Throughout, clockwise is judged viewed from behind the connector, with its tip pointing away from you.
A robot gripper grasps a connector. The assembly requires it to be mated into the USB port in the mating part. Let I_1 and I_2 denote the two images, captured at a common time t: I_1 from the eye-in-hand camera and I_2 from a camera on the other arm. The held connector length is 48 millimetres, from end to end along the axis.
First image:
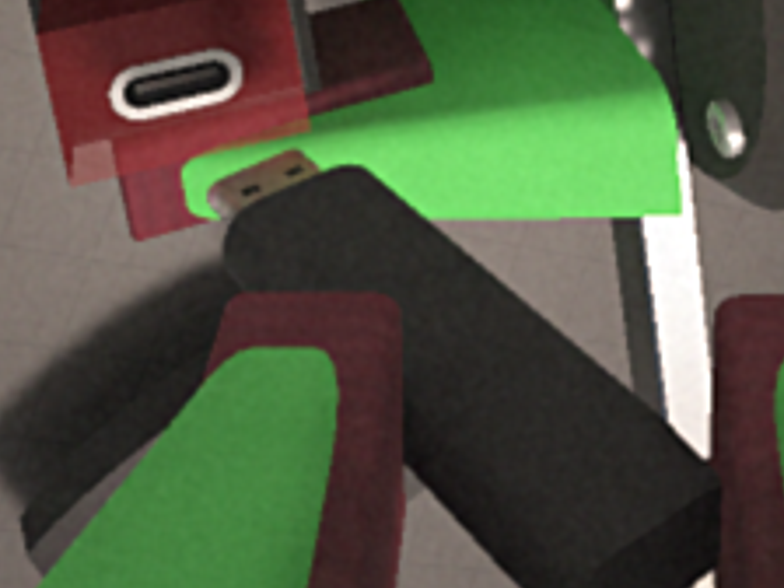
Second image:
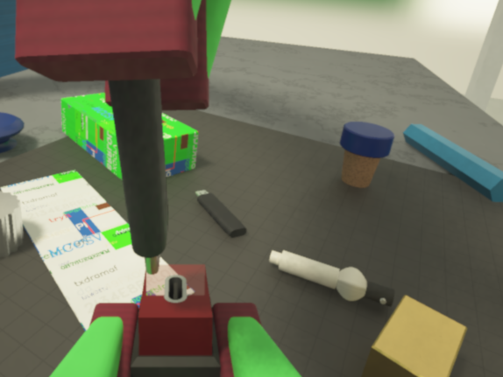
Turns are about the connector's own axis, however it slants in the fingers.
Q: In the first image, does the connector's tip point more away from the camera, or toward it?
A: away
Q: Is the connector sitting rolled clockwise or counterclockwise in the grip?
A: counterclockwise
